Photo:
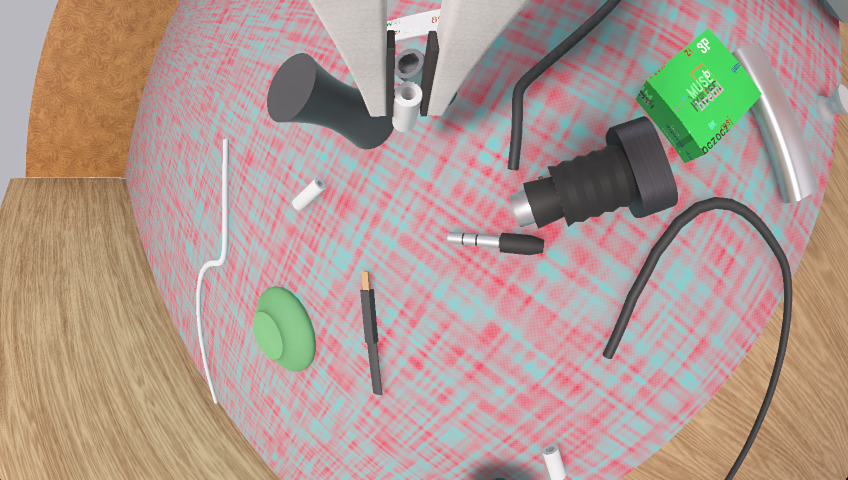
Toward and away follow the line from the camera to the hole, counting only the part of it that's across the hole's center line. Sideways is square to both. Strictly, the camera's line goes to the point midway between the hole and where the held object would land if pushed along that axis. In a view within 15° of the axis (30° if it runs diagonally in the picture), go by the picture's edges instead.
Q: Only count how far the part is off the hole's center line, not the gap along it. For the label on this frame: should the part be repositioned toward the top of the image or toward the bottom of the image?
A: Top
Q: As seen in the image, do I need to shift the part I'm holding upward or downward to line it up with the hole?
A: upward
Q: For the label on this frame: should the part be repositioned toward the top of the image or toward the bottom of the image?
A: Top
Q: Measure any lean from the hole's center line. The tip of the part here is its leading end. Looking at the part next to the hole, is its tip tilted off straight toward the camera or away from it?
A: Its tip is tilted off away from the camera.
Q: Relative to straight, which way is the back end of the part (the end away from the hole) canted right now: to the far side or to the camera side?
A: Camera side
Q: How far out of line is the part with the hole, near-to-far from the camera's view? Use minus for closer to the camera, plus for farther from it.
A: -23 mm
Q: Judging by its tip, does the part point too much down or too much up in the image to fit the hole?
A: down
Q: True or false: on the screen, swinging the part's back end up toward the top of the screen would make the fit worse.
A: True
